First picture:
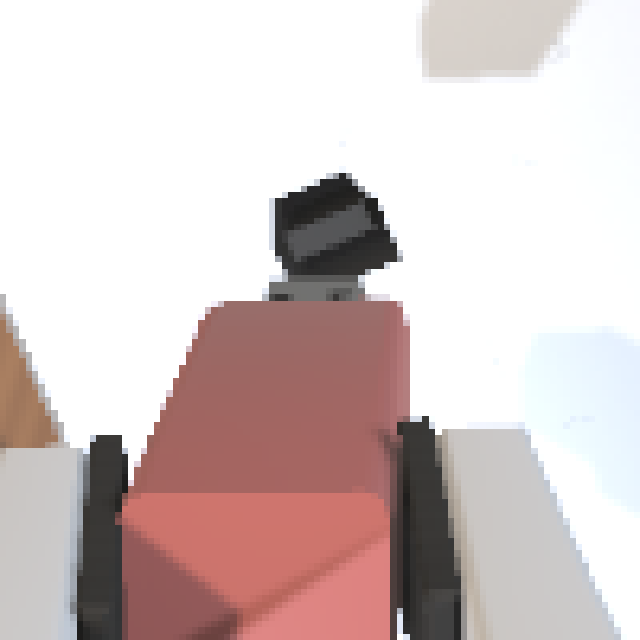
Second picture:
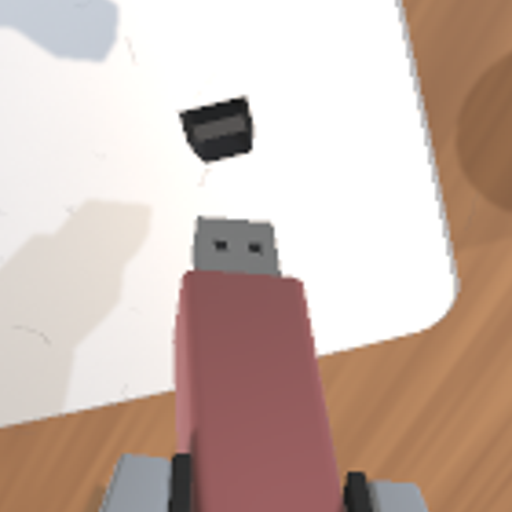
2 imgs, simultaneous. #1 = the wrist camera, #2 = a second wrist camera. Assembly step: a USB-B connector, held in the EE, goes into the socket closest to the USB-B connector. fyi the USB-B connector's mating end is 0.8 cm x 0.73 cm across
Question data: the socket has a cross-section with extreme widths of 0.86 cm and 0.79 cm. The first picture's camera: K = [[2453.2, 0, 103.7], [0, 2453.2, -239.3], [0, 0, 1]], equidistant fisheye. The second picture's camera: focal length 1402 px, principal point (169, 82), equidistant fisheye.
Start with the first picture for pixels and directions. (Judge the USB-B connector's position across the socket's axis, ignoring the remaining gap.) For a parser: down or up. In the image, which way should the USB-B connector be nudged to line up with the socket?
up
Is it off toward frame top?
No
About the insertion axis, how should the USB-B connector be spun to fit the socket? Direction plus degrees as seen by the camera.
CCW 21°
